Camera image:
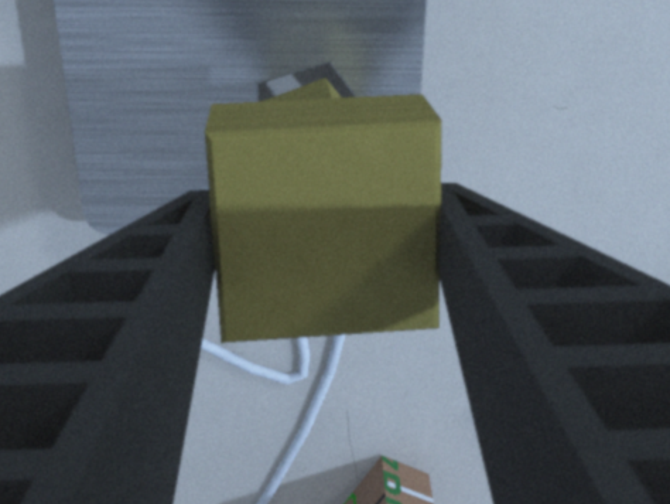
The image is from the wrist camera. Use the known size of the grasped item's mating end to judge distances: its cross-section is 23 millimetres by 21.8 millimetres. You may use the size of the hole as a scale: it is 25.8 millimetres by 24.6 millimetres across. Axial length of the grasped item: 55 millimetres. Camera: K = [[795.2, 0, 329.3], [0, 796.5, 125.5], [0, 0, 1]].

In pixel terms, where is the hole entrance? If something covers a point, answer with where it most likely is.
x=309, y=119
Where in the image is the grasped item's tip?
x=309, y=129
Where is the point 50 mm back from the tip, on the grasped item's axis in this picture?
x=326, y=225
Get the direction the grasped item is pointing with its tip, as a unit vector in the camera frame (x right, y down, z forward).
[-0.08, -0.29, 0.96]
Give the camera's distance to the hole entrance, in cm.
17.3 cm
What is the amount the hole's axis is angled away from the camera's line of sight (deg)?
25°
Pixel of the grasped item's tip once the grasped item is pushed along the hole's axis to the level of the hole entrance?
x=309, y=120
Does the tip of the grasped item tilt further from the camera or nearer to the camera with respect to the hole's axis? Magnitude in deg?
further, 9°
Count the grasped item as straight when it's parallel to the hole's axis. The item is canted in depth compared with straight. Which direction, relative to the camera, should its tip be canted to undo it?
Toward the camera
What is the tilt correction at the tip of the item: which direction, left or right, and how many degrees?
Right, 3°
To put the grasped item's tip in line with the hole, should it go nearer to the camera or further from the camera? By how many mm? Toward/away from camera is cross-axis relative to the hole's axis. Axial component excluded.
nearer, 0.3 mm
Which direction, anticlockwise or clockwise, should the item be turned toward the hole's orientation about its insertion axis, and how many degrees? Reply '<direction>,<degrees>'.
clockwise,2
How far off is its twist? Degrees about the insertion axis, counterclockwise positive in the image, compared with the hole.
+2
